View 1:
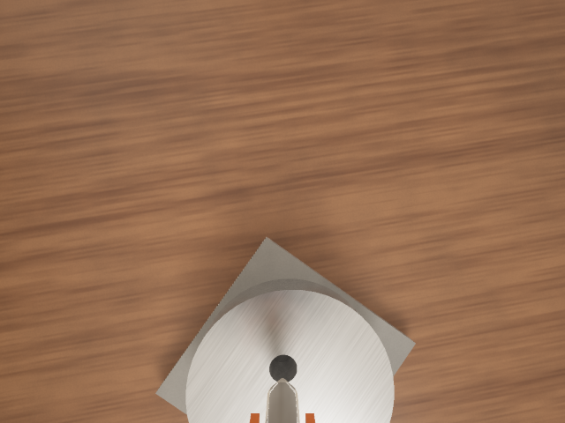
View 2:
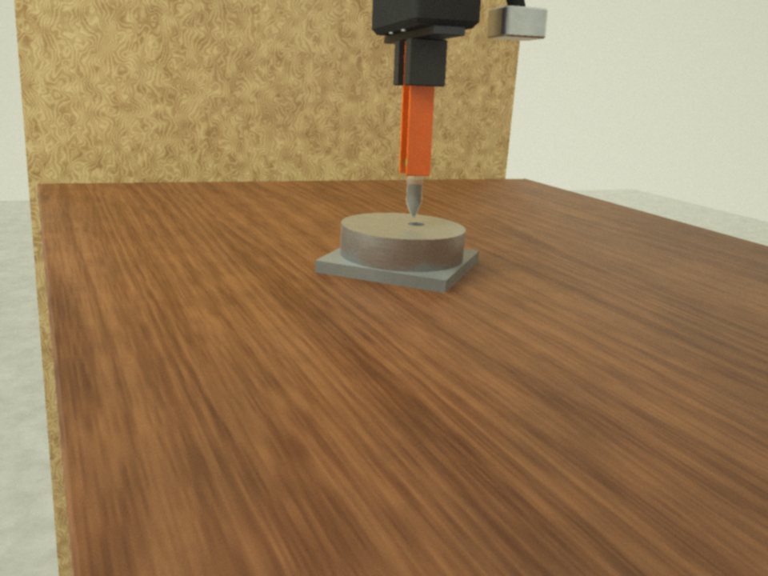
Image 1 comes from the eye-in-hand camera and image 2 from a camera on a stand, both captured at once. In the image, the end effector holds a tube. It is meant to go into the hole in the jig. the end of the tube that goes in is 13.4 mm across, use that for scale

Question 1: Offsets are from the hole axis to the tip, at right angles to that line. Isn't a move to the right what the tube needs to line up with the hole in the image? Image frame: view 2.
Yes
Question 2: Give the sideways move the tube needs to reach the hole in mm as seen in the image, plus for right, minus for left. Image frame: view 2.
+3.0 mm
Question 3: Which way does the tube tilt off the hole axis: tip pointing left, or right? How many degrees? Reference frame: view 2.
right, 1 deg
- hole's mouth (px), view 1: (283, 368)
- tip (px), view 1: (282, 381)
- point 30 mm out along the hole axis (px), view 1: (286, 407)
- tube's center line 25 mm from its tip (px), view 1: (282, 417)
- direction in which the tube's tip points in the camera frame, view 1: [0.00, 0.00, 1.00]
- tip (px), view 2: (413, 216)
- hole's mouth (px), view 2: (416, 224)
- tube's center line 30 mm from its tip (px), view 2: (415, 180)
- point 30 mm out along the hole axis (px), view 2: (418, 188)
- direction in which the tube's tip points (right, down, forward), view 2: [-0.04, 0.97, 0.25]
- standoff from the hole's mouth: 6.1 mm
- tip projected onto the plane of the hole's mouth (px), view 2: (412, 223)
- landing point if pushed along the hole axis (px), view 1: (282, 374)
